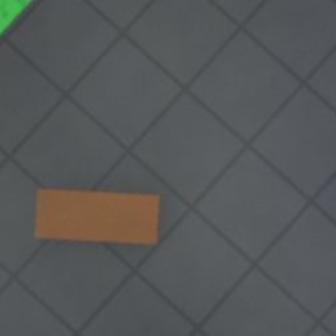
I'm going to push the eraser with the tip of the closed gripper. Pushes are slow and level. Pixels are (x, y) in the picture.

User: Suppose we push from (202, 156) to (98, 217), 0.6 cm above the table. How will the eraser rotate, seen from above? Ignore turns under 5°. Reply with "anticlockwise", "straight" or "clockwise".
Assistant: clockwise
